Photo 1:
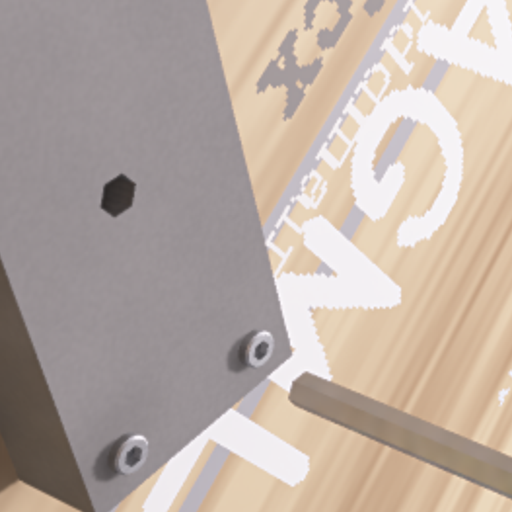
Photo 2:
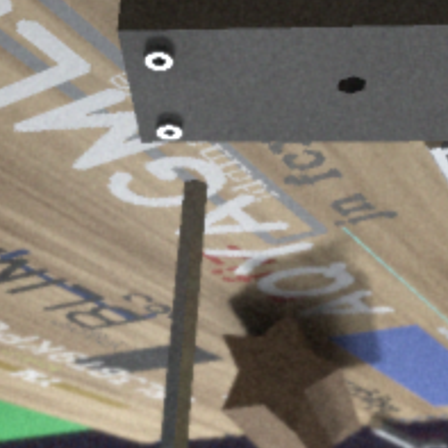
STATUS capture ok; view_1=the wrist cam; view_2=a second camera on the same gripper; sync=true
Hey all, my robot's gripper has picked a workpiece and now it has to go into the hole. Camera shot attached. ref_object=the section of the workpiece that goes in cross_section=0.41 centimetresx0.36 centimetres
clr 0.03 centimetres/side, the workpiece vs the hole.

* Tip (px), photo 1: (299, 388)
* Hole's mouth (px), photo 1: (118, 195)
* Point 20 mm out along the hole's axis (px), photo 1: (262, 248)
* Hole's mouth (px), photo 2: (351, 85)
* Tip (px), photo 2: (195, 184)
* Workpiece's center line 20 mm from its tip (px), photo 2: (185, 312)
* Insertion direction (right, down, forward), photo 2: [0.05, -0.87, 0.49]
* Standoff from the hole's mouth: 14.8 mm
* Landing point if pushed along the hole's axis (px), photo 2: (198, 103)
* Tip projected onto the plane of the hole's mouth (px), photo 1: (201, 347)
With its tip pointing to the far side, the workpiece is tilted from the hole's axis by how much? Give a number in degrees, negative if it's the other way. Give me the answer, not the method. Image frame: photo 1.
-4
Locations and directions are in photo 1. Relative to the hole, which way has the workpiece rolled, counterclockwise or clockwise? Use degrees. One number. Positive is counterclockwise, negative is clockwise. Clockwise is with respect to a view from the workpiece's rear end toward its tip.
-5
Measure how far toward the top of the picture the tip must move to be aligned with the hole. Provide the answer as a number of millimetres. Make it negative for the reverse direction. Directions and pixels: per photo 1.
+11.7
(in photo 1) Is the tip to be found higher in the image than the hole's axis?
No
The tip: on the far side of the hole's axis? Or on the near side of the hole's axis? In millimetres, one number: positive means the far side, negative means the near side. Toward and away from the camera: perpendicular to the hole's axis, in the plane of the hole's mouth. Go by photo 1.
+21.1
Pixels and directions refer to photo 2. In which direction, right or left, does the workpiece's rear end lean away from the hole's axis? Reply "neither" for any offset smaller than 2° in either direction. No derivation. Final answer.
Left
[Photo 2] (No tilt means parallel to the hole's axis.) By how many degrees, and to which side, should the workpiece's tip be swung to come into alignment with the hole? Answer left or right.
3 degrees, left
